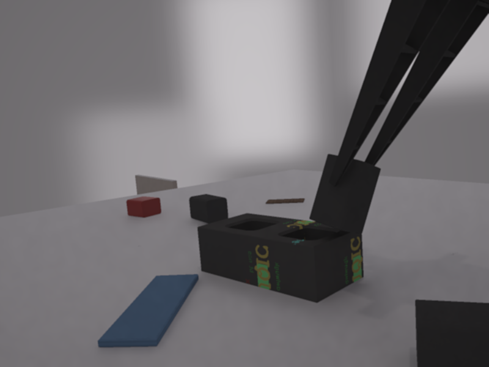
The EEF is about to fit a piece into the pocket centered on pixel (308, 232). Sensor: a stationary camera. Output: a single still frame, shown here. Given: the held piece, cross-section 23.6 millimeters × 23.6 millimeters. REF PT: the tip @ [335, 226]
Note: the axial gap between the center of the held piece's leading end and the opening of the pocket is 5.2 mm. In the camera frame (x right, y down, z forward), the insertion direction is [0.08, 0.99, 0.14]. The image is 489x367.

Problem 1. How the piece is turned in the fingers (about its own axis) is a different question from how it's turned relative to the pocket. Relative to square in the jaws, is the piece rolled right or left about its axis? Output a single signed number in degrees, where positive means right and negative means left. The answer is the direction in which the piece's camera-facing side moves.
-4

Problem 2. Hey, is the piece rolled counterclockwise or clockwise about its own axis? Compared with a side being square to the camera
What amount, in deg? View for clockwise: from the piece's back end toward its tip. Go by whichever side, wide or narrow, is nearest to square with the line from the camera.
34° clockwise

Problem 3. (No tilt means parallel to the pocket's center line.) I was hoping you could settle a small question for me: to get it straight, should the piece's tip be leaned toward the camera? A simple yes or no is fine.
No

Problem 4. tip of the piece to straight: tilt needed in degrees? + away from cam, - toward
+9°

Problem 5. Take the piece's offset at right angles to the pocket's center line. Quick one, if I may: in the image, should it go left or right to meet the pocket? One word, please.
left

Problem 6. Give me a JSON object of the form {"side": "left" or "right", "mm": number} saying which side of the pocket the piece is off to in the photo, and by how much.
{"side": "right", "mm": 15}

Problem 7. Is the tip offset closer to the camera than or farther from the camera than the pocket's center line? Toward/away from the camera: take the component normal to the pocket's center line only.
closer

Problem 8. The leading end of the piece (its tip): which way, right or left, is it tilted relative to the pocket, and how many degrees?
Left, 19°

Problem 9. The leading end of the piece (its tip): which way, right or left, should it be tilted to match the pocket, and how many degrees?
Right, 19°
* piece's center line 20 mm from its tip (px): [345, 191]
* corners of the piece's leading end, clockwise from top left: [306, 218], [330, 223], [364, 234], [340, 230]
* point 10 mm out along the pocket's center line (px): [307, 215]
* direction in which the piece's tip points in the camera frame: [-0.27, 0.96, 0.03]
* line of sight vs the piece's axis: 86°
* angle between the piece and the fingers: 30°
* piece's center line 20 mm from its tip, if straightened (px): [333, 190]
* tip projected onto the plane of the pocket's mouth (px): [335, 235]
